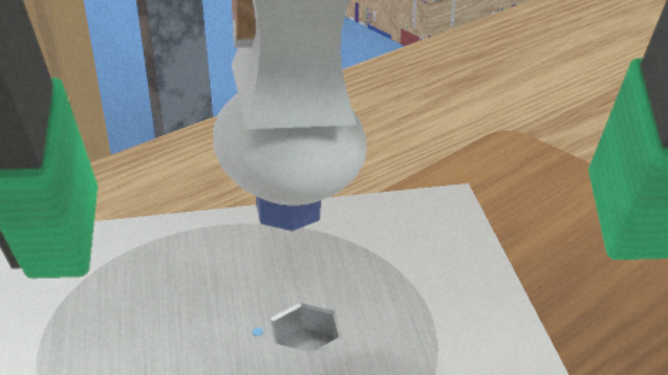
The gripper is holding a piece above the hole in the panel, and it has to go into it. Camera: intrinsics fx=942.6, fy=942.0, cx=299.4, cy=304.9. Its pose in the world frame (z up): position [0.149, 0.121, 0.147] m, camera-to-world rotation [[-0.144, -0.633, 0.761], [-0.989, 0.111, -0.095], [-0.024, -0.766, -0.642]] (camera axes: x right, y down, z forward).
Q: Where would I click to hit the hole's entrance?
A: (305, 326)
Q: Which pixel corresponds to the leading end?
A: (287, 214)
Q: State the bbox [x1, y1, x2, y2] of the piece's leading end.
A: [257, 198, 317, 230]
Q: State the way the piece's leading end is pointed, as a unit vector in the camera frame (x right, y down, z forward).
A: [-0.03, 0.81, 0.58]
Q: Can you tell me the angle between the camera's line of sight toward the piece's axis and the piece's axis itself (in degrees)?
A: 60
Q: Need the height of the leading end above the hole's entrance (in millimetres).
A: 25.5
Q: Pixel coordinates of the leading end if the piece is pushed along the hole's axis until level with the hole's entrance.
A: (292, 328)
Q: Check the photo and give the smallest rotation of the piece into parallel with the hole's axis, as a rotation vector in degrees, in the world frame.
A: [-3, -4, 0]
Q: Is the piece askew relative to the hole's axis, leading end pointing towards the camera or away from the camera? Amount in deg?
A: 4 degrees towards
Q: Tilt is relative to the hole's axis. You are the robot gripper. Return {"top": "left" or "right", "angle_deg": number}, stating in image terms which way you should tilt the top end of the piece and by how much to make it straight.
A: {"top": "left", "angle_deg": 3}
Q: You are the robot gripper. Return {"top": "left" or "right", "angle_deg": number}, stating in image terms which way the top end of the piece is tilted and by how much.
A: {"top": "right", "angle_deg": 3}
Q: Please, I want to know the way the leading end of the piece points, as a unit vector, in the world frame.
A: [-0.07, 0.06, -1.00]
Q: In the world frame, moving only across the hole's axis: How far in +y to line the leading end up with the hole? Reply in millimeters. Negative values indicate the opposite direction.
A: -2.5
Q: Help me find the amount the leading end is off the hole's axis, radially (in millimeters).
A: 2.5
